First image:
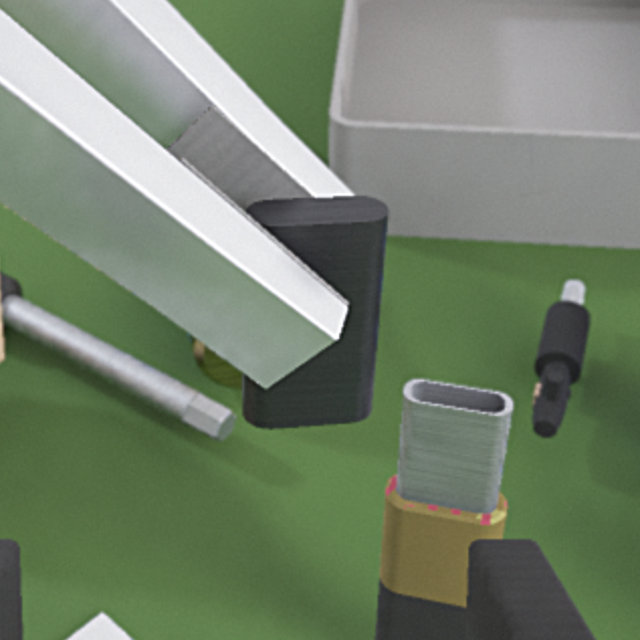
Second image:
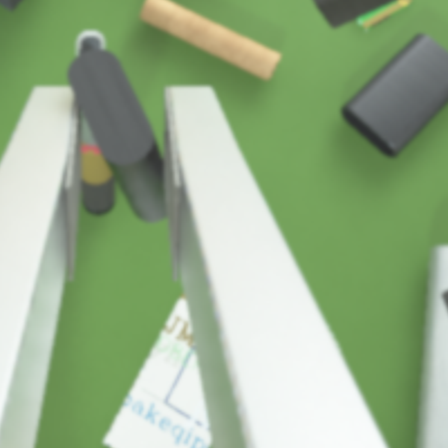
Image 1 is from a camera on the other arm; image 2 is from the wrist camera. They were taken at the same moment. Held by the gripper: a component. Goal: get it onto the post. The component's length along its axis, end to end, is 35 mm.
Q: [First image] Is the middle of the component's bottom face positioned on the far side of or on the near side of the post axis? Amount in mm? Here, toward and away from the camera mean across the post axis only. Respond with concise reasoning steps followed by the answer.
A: The first image: bottom at (306, 410), post at (457, 397)
The second image: bottom at (139, 172), post at (90, 68)
Let g be the gap along the axis, d the offset away from the first image's camera, and s the offset to the right in the first image
s ≈ -23.3 mm
In the first image it looks -5.3 mm out along the axis: 0.73 g + 0.68 d + 0.06 s = -5.3
In the second image it looks 7.8 mm across the axis (right is positive): -1.0 d - 0.03 s = 7.8
Solving: g = 1.3 mm, d = -7.1 mm
Answer: 7.1 mm to the near side
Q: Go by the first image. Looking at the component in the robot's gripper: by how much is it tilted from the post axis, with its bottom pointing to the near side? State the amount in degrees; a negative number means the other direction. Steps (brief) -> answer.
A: If it were straight, the component would be seen about 46° from end-on
It's seen about 54° from end-on
Its tail end leans 54 - 46 = 8° to the far side, so its bottom points to the near side
Answer: +8
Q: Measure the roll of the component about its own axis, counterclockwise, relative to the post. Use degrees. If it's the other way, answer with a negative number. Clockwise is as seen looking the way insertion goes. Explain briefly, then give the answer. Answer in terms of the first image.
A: Across its bottom, its midline runs from (242, 415) to (370, 406)
Matched to the post, that would run from (244, 400) to (371, 422)
So it's rolled about 24° counterclockwise
Answer: +24
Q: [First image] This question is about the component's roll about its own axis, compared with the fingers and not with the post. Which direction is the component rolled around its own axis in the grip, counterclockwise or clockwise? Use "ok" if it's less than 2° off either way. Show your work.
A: Across its bottom, its midline runs from (242, 415) to (370, 406)
Square in the fingers, that would run from (244, 400) to (371, 421)
So it's rolled about 24° counterclockwise
Answer: counterclockwise
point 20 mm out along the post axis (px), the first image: (469, 298)
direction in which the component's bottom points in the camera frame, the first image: [-0.02, 0.88, 0.48]
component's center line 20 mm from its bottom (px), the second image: (123, 136)
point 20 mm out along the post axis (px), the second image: (86, 22)
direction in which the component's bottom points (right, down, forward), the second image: [0.15, 0.44, 0.88]
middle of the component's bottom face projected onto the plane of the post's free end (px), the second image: (139, 174)
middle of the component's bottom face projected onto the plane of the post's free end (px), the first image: (306, 416)
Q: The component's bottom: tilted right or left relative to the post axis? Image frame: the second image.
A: right
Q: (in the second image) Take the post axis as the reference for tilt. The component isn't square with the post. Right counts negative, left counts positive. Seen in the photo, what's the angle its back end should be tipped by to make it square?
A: -9°
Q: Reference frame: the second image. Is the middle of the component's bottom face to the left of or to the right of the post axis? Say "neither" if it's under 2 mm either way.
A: right
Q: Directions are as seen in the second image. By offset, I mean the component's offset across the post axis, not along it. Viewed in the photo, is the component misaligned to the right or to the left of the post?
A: Right
